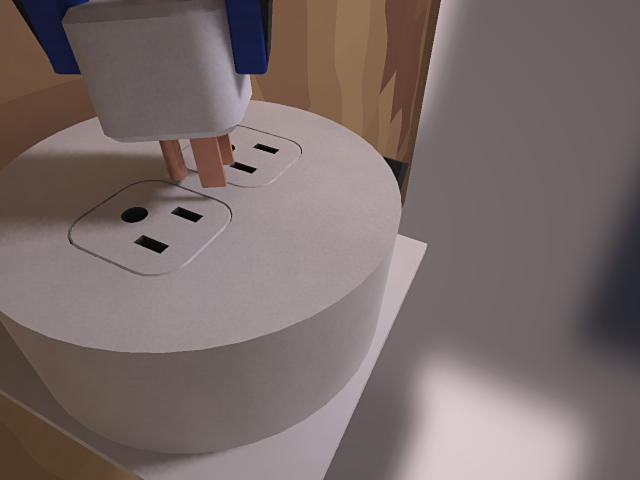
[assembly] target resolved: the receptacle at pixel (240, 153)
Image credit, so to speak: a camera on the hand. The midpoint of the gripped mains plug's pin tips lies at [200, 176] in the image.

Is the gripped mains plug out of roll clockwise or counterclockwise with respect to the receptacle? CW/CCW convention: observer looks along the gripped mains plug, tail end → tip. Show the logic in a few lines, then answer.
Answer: Across its tip, its midline runs from [171, 178] to [230, 174]
Matched to the receptacle, that would run from [177, 171] to [225, 181]
So it's rolled about 26° counterclockwise
Final answer: counterclockwise

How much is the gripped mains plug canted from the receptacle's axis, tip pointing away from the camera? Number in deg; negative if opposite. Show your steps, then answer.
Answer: Tip at [200, 176]
30 mm back along its center line: [170, 60]
If it were straight, that would be at [183, 64]
The difference has a component of 5.5 px away from the camera
At about 1.57 px/mm, that's 5.5 / 1.57 = 3.5 mm
Its tail end leans asin(3.5 / 30) = 7° that way, so its tip points toward the camera
Final answer: -7

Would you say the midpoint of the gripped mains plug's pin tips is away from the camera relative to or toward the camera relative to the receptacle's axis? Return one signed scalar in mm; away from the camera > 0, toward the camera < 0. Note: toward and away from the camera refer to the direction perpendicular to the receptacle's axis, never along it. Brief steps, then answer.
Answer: Tip at [200, 176], receptacle at [240, 153]
Gap along the axis ≈ 2.2 mm
Pushed straight in, it lands at [201, 183]
Its miss has a component of 26.6 px toward the camera
Scale that way ≈ 1.85 px/mm
Offset = 26.6 / 1.85 = 14.4 mm
Final answer: -14.4

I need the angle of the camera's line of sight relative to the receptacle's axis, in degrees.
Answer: 60 degrees
